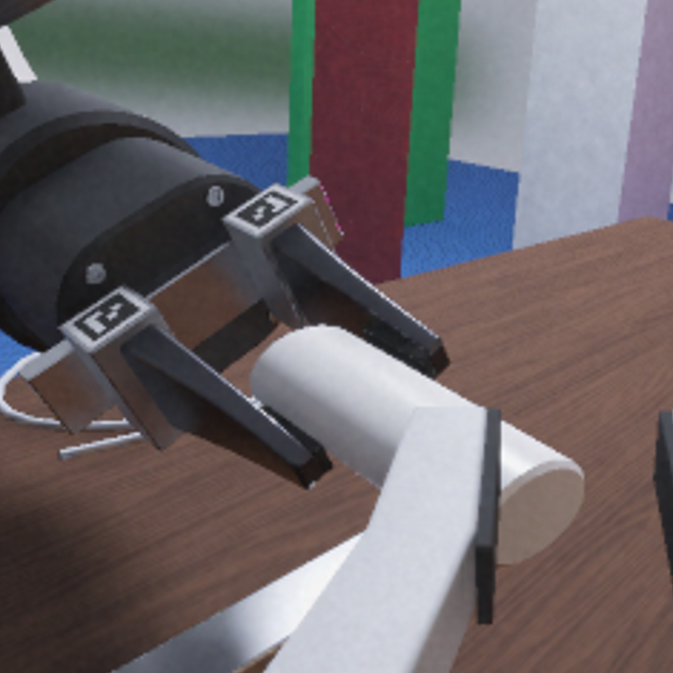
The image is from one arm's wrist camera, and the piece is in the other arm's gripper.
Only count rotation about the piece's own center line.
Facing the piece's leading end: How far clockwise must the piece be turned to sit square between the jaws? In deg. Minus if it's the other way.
-30
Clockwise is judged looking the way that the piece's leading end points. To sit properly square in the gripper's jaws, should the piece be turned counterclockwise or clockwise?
Clockwise
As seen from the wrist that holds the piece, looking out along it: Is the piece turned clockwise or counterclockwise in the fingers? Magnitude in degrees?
30° counterclockwise
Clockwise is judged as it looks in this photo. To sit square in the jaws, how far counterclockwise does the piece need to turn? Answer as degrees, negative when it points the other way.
+30
